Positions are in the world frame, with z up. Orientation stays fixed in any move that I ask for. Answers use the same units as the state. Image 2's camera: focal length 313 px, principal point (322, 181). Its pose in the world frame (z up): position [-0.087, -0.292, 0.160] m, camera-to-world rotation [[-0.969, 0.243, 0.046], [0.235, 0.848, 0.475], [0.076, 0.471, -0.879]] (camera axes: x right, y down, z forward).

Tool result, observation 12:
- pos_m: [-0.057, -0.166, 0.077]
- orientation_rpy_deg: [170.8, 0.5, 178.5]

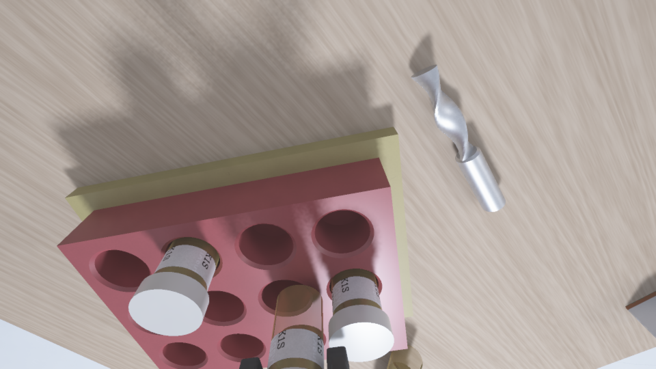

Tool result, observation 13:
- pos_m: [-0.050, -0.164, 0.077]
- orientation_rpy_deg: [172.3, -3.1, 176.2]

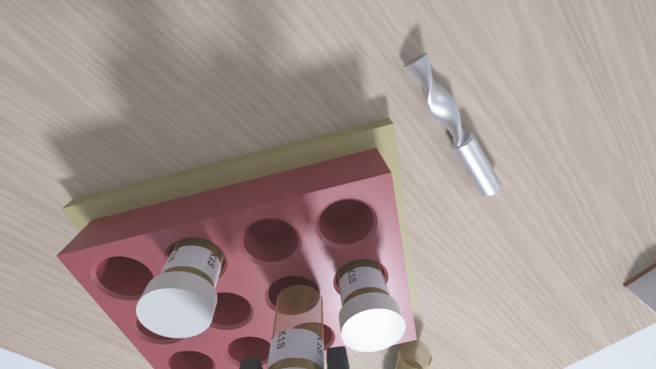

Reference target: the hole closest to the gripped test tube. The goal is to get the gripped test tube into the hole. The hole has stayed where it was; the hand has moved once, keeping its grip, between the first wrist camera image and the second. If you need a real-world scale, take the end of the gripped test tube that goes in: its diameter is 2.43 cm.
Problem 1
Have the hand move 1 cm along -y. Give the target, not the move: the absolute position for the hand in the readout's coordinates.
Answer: [-0.050, -0.174, 0.077]
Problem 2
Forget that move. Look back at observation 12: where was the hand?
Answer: [-0.057, -0.166, 0.077]
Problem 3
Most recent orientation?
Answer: [172.3, -3.1, 176.2]
